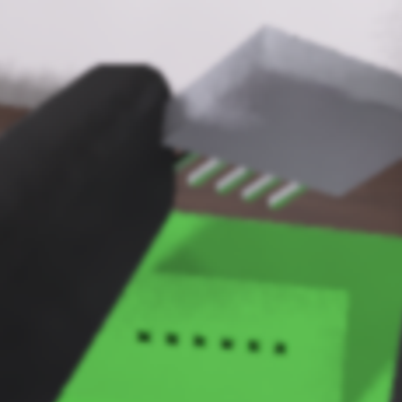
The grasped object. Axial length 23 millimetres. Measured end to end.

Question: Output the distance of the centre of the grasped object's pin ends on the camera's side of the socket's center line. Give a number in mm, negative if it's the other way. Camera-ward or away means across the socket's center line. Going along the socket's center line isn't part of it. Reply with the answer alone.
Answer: -5
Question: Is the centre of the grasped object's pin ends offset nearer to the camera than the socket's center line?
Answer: no
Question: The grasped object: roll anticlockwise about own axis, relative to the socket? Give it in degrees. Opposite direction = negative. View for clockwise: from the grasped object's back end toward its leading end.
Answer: 0
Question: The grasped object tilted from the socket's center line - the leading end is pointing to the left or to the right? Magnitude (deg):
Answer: left, 20°
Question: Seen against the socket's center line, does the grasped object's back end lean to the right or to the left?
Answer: right
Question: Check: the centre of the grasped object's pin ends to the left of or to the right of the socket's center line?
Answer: left
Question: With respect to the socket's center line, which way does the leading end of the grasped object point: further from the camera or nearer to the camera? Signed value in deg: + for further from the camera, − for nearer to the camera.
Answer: -6
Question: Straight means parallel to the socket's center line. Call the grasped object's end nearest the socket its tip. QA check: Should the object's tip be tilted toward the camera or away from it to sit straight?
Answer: The tip should be tilted 6° away from the camera.
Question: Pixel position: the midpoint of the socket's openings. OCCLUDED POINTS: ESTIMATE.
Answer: (214, 341)
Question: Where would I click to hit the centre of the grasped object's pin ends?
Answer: (207, 184)
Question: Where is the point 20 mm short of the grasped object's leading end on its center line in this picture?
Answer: (338, 92)
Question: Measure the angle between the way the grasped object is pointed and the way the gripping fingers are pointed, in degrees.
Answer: 57°
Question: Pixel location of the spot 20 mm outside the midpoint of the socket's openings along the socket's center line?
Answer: (250, 265)
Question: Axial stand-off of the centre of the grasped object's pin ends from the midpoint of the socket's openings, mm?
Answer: 22 mm
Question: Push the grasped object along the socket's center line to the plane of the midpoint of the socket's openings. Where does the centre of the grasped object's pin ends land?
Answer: (173, 275)
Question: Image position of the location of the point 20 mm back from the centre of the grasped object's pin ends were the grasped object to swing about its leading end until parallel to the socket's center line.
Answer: (247, 75)
